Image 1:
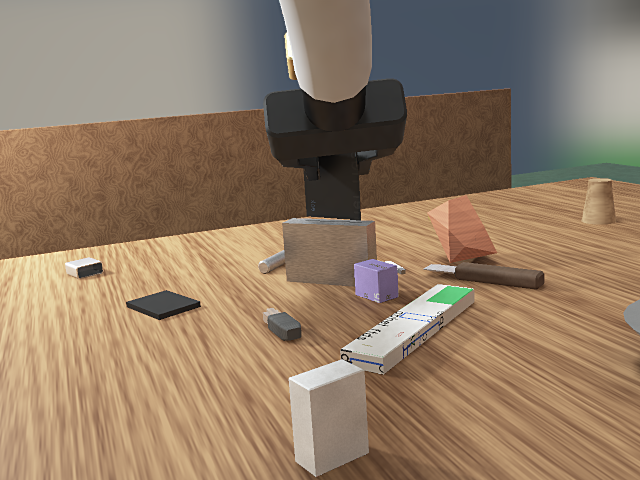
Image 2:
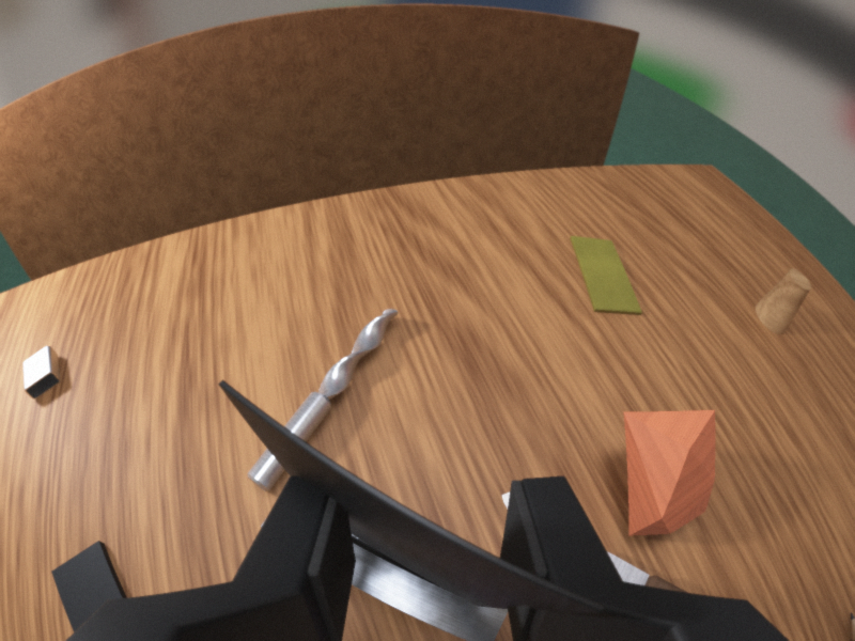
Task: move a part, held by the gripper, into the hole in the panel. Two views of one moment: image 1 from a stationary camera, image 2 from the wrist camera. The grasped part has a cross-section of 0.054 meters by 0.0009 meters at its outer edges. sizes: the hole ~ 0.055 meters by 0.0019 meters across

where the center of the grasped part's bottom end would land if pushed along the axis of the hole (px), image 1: (333, 221)
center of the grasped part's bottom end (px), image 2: (400, 562)
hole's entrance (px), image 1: (332, 221)
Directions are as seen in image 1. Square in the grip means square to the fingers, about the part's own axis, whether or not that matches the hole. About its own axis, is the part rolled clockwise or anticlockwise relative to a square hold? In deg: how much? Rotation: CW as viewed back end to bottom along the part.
clockwise, 30.7°
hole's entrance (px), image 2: (397, 563)
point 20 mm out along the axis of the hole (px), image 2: (396, 554)
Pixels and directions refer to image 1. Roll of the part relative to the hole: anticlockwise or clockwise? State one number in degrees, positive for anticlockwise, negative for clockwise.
-3.9
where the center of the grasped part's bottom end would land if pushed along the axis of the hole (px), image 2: (400, 563)
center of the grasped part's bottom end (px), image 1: (333, 218)
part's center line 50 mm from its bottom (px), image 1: (330, 162)
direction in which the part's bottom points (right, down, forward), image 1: [0.06, 0.96, 0.28]
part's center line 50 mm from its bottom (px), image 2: (396, 542)
